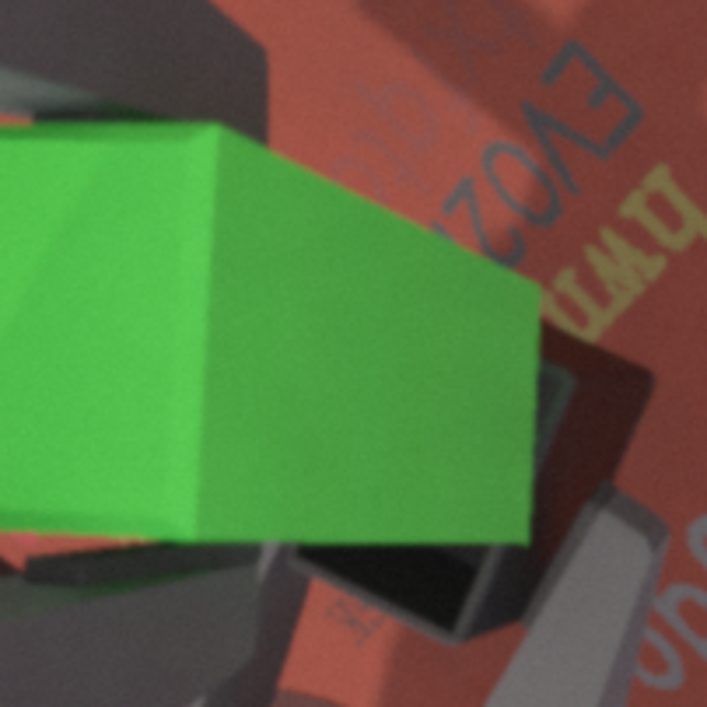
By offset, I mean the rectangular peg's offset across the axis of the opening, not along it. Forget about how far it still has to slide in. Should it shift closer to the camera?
No
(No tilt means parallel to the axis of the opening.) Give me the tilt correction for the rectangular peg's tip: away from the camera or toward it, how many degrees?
Toward the camera, 3°
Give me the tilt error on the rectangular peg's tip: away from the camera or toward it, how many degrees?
Away from the camera, 3°
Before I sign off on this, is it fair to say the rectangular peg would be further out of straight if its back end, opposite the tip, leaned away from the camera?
No
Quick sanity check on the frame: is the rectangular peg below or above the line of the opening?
Above
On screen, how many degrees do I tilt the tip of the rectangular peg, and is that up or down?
4°, up
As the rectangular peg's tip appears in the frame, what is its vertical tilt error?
Tip tilted down
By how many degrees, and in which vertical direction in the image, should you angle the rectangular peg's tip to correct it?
4° up
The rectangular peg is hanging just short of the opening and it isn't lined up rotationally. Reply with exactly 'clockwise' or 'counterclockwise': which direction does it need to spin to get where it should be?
clockwise
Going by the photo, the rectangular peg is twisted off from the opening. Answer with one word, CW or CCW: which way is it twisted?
CCW
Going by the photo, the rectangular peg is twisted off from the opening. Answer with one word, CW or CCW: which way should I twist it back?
CW
